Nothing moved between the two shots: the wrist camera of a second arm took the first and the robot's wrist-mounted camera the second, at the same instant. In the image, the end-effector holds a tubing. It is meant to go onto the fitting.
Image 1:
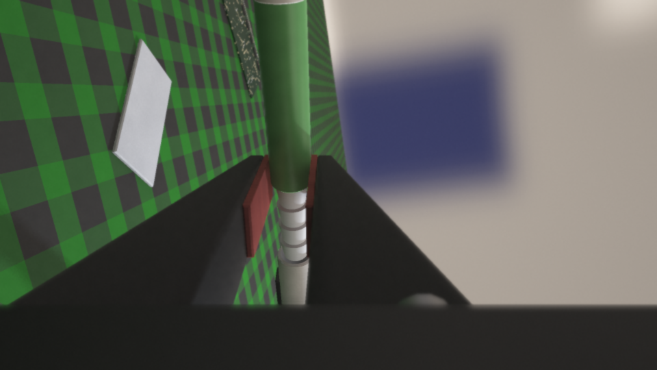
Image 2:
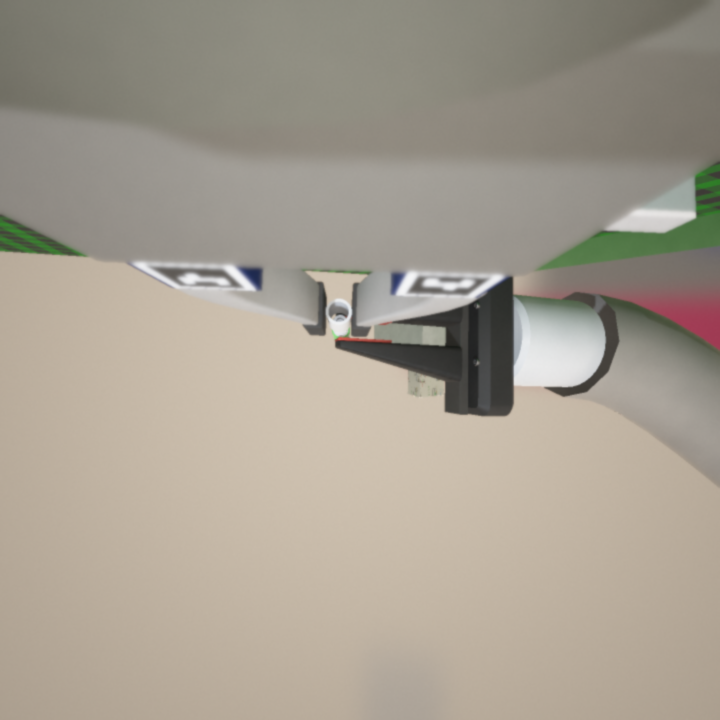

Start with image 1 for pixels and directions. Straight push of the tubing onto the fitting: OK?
Yes. It's lined up and straight, so slide it straight on.
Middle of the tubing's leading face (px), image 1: (295, 252)
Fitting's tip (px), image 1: (295, 252)
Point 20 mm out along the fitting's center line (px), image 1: (298, 296)
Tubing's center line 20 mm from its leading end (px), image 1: (298, 296)
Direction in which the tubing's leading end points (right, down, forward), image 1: [0.00, -0.81, -0.58]
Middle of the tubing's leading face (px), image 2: (339, 321)
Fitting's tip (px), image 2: (340, 321)
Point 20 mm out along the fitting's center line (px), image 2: (339, 314)
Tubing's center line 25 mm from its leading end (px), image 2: (338, 312)
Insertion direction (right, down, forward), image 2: [-0.04, 0.06, 1.00]
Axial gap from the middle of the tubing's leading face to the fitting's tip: 0.2 mm
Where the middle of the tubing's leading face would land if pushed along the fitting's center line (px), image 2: (339, 321)
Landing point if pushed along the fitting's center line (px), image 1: (295, 252)
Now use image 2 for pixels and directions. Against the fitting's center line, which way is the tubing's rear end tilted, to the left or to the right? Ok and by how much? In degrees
0°
